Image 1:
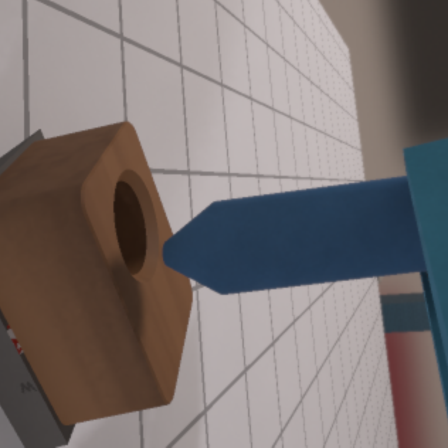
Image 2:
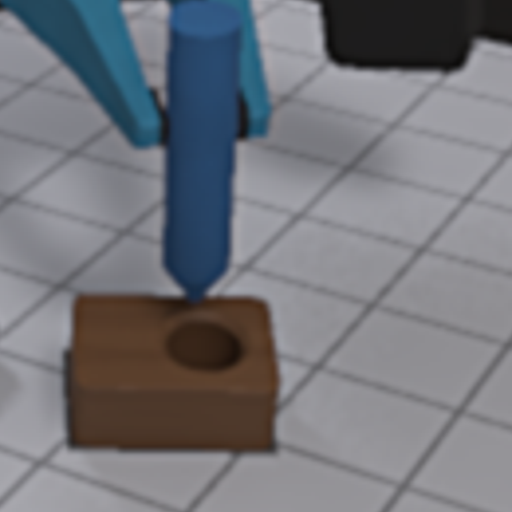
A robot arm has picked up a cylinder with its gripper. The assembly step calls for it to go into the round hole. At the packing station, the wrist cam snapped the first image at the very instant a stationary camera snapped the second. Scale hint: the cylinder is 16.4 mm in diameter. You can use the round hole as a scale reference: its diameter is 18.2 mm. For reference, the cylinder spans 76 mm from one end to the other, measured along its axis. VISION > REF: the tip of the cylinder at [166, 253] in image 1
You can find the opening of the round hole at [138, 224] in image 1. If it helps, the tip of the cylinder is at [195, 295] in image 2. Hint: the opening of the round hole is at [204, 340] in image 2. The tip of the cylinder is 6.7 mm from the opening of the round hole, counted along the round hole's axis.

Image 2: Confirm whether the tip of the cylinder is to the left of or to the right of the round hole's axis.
left

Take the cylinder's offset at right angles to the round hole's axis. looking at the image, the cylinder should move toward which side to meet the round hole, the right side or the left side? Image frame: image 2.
the right side

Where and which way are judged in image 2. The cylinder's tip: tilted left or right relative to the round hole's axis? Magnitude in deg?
3.5° right

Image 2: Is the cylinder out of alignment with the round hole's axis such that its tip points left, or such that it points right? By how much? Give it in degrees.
3.5° right

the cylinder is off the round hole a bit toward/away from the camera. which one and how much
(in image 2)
away, 8.1 mm

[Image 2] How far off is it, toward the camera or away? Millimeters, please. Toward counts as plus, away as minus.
-8.1 mm

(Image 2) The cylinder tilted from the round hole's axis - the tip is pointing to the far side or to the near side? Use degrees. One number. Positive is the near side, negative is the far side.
+3.4

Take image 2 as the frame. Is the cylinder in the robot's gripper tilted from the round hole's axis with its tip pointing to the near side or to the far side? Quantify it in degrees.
3.4° to the near side
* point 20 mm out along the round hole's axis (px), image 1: [237, 203]
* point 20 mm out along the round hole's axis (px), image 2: [212, 277]
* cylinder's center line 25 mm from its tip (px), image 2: [198, 210]
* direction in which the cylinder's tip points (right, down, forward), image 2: [0.03, 0.81, 0.58]
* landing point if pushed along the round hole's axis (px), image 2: [192, 316]
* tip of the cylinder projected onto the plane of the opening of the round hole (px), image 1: [131, 261]
